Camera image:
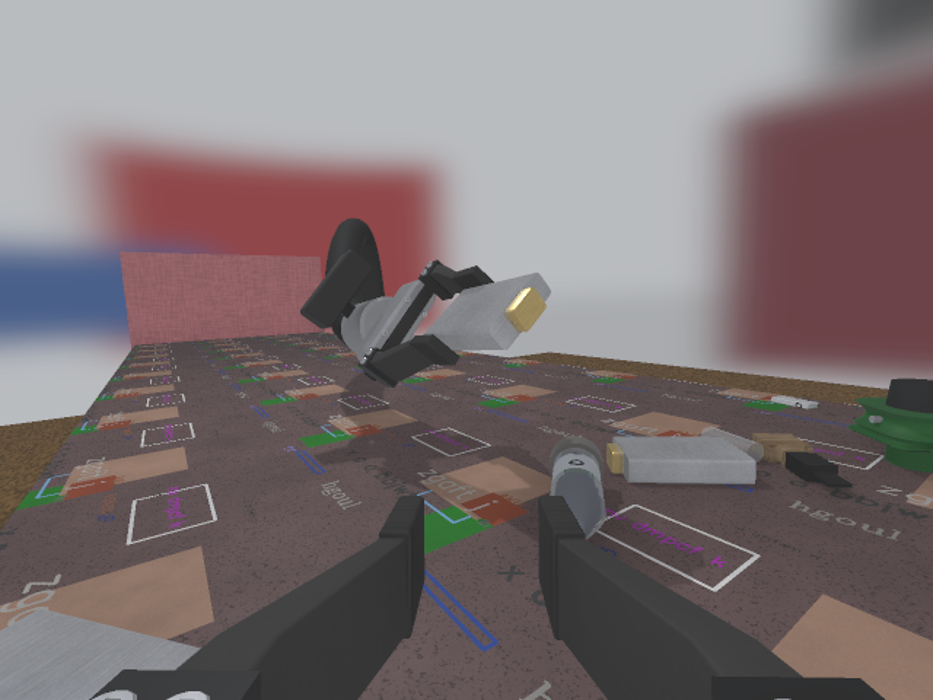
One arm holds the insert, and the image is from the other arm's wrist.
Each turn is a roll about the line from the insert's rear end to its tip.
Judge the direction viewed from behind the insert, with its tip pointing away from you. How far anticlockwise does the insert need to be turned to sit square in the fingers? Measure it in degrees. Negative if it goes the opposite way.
-9
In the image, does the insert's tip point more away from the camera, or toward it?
toward
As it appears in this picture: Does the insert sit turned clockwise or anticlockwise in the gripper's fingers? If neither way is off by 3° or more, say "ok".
clockwise
